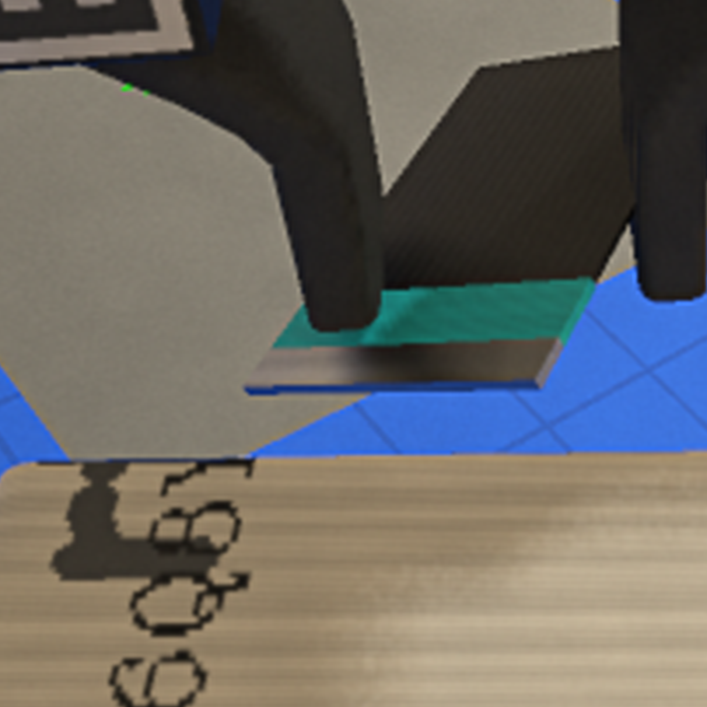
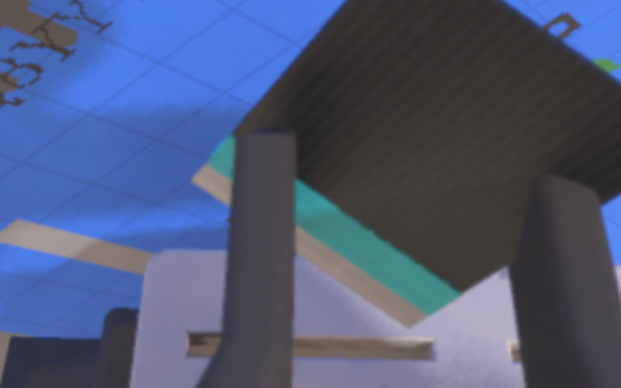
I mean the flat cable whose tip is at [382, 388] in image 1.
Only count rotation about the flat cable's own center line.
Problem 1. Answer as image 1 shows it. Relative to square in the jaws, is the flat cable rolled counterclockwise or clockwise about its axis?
Counterclockwise
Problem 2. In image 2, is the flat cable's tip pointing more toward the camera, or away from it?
Away
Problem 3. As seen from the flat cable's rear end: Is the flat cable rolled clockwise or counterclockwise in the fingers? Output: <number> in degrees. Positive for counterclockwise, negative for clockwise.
-23.0
